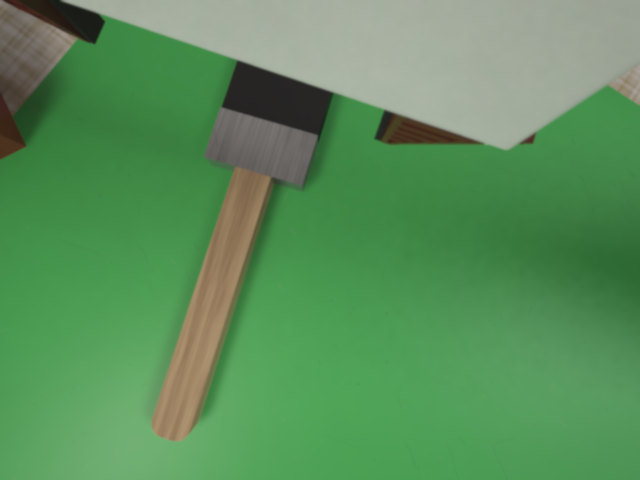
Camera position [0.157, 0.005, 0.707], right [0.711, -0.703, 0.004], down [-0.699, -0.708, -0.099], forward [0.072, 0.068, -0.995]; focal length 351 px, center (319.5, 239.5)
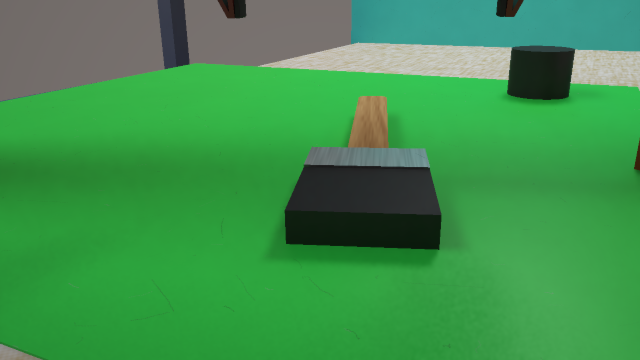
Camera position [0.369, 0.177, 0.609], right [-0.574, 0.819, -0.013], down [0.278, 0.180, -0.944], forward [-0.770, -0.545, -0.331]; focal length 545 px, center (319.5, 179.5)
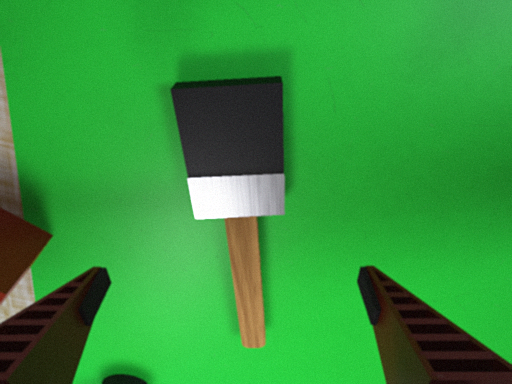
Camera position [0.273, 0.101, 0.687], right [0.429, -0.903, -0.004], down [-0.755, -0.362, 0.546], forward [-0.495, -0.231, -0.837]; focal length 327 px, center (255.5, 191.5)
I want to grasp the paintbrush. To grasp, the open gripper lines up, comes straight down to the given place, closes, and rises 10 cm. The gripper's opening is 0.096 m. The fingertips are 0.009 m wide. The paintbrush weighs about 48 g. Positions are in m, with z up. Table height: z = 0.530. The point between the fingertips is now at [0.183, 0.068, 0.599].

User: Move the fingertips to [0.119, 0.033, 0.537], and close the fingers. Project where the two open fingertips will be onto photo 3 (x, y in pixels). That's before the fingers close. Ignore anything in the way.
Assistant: [176, 281] and [321, 280]

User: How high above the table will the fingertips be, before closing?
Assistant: 0.007 m

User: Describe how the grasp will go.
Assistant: It's held firmly, and lifts cleanly.
